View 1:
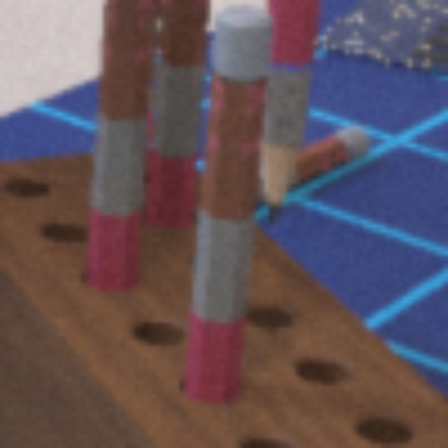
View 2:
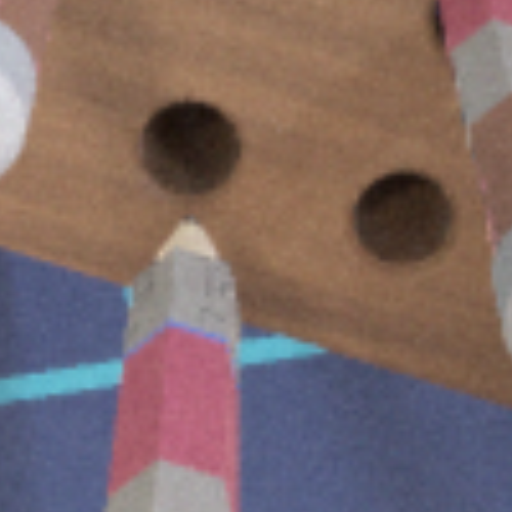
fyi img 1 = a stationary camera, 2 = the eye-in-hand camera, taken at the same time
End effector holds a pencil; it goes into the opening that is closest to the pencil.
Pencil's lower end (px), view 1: [272, 222]
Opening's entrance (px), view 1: [268, 314]
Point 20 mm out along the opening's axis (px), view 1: [278, 216]
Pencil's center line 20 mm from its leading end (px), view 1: [282, 121]
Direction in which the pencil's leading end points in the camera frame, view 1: [-0.09, 0.92, 0.38]
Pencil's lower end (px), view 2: [191, 219]
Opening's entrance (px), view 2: [189, 151]
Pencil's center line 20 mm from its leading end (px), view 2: [185, 312]
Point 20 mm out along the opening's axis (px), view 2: [183, 231]
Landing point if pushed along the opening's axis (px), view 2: [195, 145]
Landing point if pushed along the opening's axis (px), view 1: [263, 313]
